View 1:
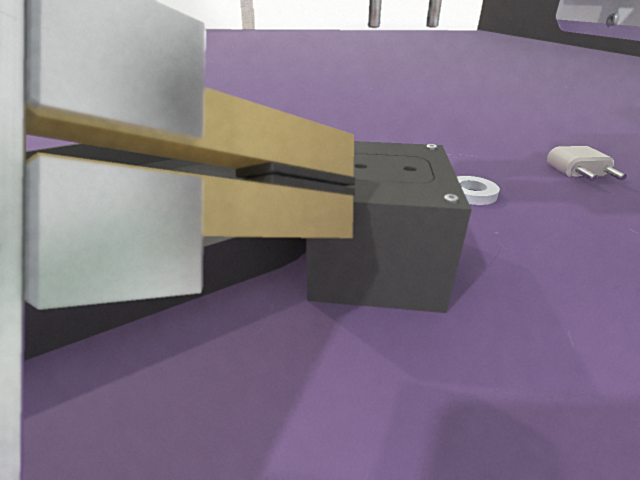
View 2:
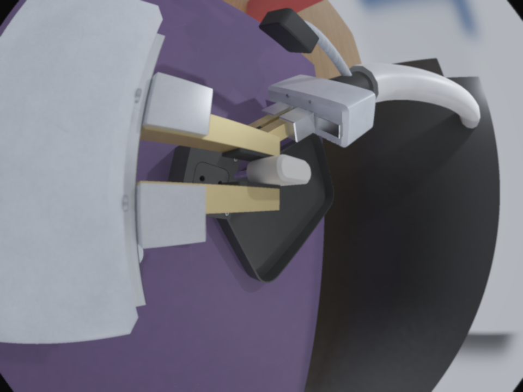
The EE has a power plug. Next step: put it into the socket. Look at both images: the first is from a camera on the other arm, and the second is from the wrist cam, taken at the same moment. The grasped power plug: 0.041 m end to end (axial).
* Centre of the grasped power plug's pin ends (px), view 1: (402, 27)
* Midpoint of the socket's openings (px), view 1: (385, 167)
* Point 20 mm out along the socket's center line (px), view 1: (390, 114)
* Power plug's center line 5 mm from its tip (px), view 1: (404, 9)
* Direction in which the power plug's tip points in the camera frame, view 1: [0.00, 0.83, 0.56]
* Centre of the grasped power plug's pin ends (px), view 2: (246, 177)
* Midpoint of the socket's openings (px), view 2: (211, 181)
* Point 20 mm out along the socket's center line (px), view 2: (224, 179)
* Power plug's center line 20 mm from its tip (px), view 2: (268, 173)
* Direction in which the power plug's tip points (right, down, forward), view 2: [-0.73, 0.02, 0.69]
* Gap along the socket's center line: 47.8 mm
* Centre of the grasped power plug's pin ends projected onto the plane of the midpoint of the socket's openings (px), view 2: (210, 181)
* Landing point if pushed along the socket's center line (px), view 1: (387, 167)
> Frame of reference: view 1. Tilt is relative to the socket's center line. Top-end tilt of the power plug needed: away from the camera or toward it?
The top end needs tilting 2° away from the camera.
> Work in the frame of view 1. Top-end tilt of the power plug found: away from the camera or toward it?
The top end is tilted 2° toward the camera.
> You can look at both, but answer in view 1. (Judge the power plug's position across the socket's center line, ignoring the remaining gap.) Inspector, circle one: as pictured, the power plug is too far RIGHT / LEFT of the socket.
Right
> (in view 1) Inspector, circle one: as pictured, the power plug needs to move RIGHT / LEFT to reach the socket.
Left
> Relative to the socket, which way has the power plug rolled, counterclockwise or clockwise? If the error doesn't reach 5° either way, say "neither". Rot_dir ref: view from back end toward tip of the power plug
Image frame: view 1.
Counterclockwise
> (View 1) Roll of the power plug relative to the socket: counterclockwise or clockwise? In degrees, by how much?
10° counterclockwise
